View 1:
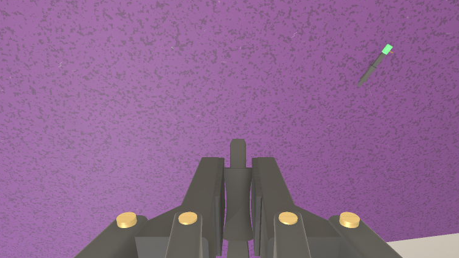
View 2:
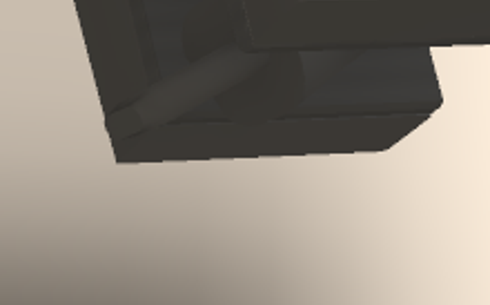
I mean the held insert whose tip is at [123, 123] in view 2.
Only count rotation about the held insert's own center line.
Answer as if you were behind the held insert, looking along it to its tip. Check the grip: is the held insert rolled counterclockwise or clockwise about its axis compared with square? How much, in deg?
9.9 degrees counterclockwise
